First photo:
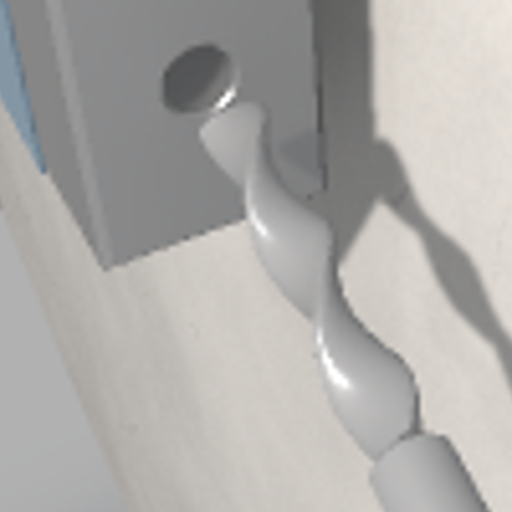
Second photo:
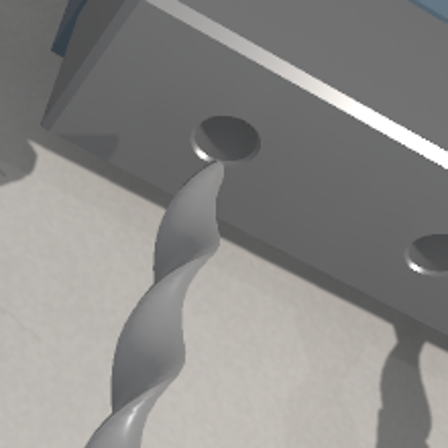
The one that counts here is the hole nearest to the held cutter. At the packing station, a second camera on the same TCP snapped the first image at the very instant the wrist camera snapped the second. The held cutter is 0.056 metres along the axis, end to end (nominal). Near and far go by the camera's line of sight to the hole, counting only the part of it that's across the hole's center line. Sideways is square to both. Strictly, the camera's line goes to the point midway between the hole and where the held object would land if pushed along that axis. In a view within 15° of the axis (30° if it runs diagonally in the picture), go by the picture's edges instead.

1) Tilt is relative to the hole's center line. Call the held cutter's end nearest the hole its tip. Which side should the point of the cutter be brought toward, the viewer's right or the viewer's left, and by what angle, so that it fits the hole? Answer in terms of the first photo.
The viewer's left, 8°
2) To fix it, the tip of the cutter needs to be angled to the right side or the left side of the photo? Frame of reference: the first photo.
It needs to be angled to the left side.
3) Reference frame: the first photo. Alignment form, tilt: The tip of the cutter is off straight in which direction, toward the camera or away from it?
The tip is off straight by 4° toward the camera.
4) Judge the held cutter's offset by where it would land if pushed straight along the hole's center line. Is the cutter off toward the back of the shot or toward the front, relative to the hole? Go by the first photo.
Toward the back
